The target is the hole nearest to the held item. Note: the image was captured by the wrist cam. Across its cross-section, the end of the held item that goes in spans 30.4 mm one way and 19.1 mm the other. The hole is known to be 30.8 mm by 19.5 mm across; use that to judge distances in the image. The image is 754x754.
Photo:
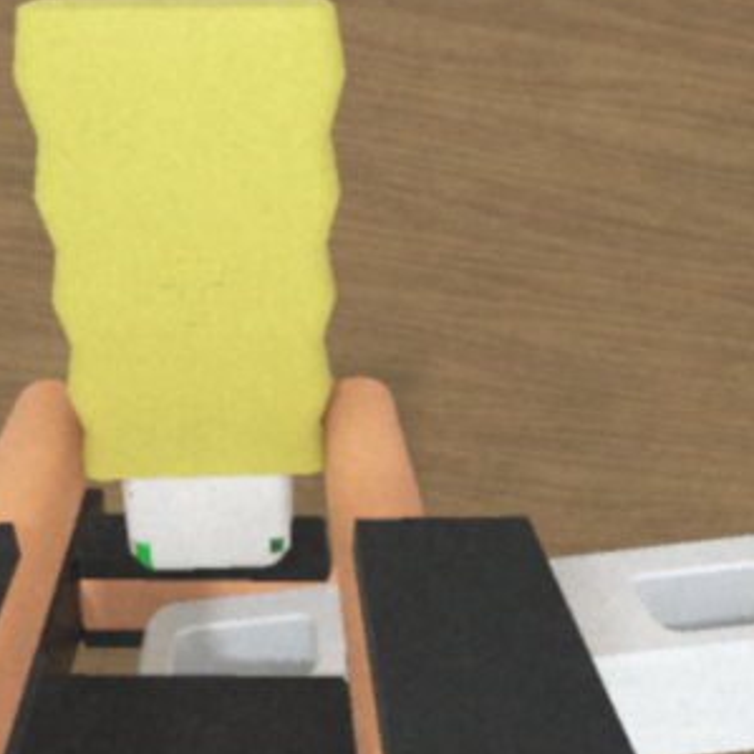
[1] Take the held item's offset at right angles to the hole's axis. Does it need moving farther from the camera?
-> Yes.
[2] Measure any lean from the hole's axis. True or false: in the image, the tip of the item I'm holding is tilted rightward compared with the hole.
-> False
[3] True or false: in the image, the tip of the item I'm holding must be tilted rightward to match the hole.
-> True
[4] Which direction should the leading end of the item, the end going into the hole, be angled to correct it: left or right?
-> right
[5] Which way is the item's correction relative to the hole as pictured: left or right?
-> Right
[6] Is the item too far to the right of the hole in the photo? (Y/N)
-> N
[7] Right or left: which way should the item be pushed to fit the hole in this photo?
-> It should be pushed to the right.
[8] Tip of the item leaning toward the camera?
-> No
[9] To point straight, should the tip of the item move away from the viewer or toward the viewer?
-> toward
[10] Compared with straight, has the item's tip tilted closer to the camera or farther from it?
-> Farther from the camera.
